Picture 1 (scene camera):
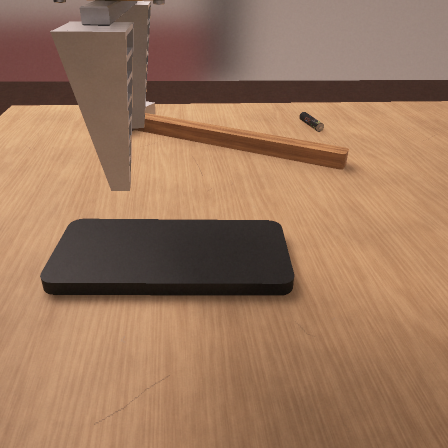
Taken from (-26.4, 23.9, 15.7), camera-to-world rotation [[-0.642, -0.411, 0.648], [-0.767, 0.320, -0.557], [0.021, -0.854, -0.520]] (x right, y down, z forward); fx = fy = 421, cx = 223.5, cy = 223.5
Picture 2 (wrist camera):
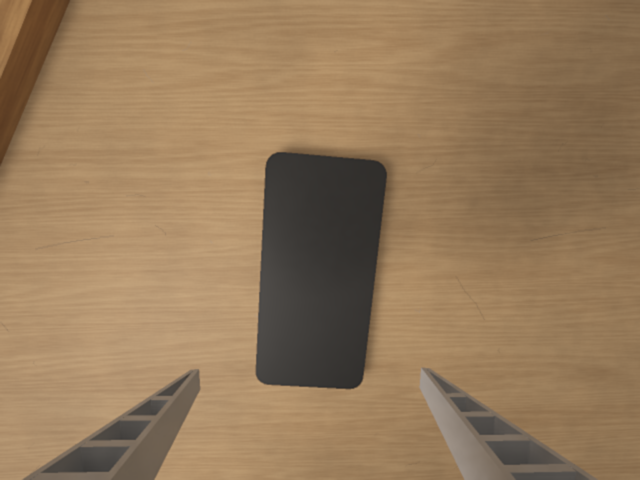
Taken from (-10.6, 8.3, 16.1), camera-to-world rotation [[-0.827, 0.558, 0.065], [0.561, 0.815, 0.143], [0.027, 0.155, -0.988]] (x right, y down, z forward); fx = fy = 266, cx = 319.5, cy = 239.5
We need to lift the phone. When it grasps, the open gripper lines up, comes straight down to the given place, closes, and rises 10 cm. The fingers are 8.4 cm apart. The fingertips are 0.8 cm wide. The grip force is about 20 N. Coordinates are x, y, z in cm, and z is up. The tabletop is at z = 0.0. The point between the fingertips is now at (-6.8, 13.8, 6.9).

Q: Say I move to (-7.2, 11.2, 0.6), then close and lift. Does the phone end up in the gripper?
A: No.
